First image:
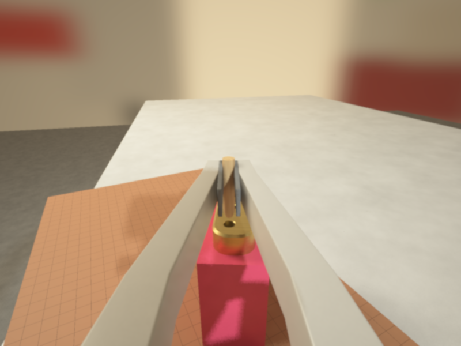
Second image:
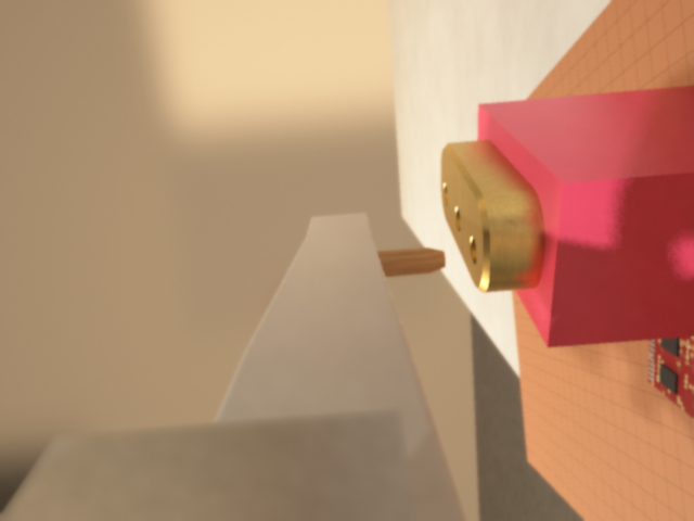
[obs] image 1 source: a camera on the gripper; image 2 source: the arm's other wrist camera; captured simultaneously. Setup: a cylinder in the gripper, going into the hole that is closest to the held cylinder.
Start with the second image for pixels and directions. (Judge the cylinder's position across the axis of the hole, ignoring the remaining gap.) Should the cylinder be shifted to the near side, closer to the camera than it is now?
No
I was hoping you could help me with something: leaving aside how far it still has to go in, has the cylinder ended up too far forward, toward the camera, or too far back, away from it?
forward
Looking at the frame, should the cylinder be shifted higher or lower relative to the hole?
Higher
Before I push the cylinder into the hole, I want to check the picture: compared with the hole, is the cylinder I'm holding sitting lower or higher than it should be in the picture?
lower
